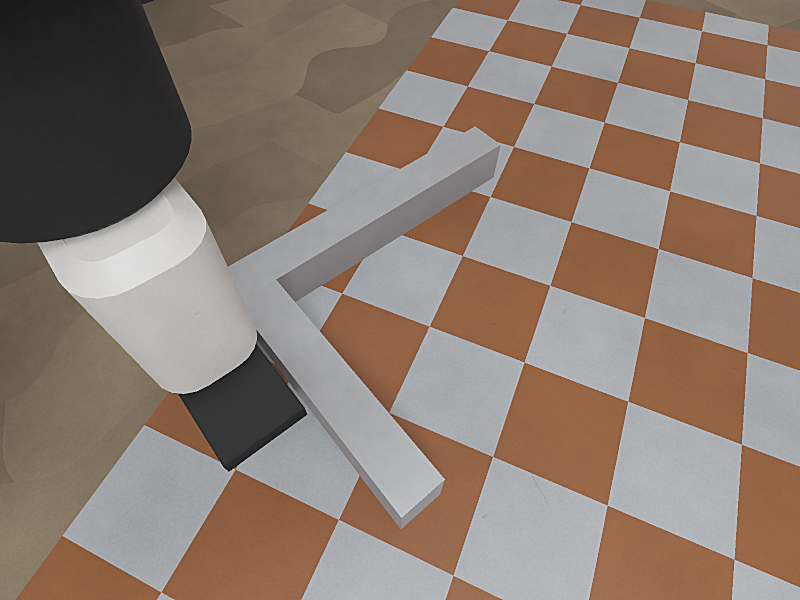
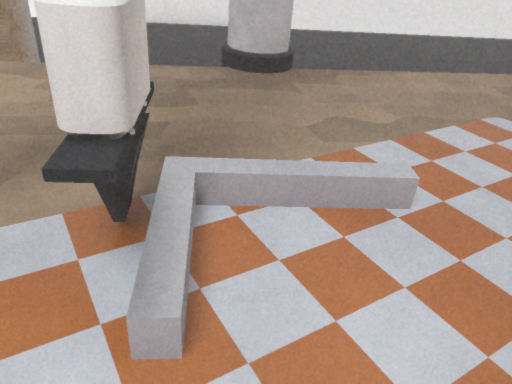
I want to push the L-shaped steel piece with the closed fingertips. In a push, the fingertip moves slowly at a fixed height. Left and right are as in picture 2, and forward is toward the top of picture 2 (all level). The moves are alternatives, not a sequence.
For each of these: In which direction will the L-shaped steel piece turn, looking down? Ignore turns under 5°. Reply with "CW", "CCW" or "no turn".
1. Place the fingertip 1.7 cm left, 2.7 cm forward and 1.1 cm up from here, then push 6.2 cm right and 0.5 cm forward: CW
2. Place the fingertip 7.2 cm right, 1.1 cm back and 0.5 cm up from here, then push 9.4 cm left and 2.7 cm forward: CW
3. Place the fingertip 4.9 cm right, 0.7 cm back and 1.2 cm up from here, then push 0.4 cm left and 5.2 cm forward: CW
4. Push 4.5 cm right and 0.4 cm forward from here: no turn
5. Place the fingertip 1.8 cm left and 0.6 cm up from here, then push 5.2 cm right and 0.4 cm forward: no turn
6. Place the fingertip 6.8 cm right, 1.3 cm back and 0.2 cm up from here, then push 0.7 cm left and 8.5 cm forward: no turn
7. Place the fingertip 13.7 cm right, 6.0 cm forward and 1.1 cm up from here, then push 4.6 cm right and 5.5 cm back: CW
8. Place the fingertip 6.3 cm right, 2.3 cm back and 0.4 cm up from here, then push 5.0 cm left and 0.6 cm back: CW
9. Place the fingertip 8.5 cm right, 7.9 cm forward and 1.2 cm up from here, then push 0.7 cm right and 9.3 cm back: CW
